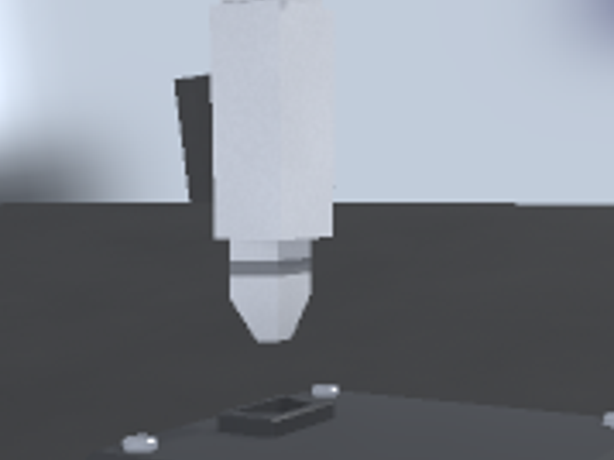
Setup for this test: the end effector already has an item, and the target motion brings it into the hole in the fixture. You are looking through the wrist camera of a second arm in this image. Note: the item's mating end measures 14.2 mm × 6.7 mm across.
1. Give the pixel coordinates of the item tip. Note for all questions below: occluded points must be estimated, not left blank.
(276, 339)

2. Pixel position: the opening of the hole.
(277, 406)

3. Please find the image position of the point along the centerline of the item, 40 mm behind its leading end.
(273, 62)

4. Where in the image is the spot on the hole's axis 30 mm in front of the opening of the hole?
(274, 207)

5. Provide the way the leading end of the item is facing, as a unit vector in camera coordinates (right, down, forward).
[0.01, 0.97, 0.24]

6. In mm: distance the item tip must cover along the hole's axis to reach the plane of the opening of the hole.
10.5 mm

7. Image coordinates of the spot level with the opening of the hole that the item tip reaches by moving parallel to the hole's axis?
(277, 406)

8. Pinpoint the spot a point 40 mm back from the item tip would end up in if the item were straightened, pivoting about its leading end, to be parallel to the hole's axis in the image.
(273, 62)

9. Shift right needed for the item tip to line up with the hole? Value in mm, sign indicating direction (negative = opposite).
0.0

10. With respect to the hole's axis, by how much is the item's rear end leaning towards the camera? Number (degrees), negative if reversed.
0

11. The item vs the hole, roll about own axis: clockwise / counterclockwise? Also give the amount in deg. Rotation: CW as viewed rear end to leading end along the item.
0 degrees

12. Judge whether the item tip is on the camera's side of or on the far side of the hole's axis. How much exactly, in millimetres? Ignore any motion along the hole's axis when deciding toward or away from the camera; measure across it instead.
Hard to tell from this view: probably between 8.0 mm to the camera's side and 4.0 mm to the far side. I'd look again from closer, or from another side.
